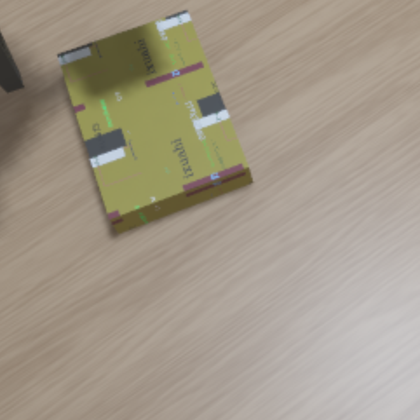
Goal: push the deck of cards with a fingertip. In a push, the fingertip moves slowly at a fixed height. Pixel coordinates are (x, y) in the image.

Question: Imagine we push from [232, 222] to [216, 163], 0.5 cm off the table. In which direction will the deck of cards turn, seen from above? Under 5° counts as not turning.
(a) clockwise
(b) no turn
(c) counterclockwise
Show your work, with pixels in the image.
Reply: In the image, it goes mostly up.
The center of mass is at [154, 117]. Projected to the push's height, it's at [156, 122].
The push's line passes right of the center of mass.
Pushing up, right of the center of mass, turns it counterclockwise.
Answer: c
